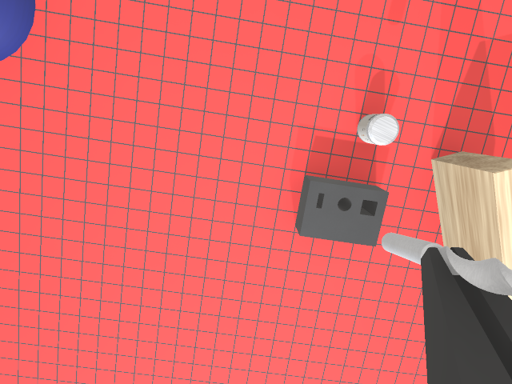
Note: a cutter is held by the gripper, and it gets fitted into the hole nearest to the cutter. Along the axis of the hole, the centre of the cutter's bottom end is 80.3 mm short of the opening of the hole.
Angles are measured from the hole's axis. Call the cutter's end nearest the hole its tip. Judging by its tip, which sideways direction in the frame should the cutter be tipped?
Left

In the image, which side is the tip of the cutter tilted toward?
Right

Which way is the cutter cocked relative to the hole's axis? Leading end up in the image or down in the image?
Down

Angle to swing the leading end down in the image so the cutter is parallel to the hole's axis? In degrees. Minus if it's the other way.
-13.6

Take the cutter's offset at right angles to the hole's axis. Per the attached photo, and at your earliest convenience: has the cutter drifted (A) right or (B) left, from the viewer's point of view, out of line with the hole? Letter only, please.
A
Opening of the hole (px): (344, 204)
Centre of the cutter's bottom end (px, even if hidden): (390, 242)
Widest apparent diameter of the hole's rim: 14 px
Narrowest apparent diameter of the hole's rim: 13 px
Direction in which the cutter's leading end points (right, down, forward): [0.01, 0.02, 1.00]
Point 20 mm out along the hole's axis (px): (352, 211)
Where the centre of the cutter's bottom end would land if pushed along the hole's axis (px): (346, 204)
